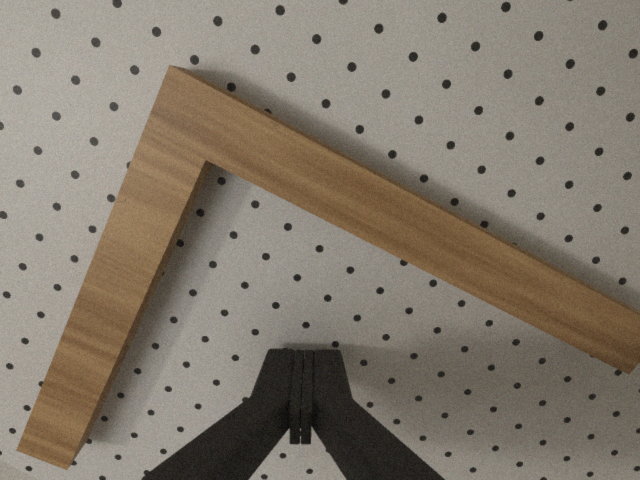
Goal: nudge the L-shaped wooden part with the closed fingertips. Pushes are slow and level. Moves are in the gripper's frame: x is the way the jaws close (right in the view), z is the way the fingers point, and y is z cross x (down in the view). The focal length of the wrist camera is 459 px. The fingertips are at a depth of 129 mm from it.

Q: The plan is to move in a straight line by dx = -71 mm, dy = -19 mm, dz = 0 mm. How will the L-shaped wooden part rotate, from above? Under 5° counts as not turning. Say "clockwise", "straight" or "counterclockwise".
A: clockwise
